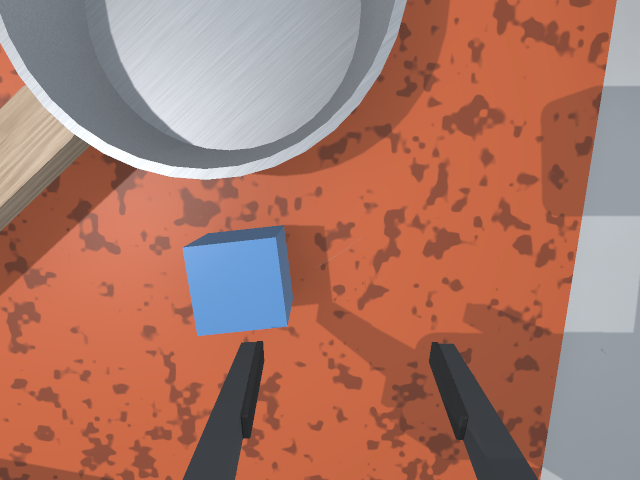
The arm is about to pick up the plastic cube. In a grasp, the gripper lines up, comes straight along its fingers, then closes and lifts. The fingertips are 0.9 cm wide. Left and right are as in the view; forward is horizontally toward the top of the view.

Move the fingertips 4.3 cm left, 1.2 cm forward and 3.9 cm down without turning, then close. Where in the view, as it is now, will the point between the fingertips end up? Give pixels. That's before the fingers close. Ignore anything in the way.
(241, 285)

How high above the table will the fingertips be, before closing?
0.9 cm

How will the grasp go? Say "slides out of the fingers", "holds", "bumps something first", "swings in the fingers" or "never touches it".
holds
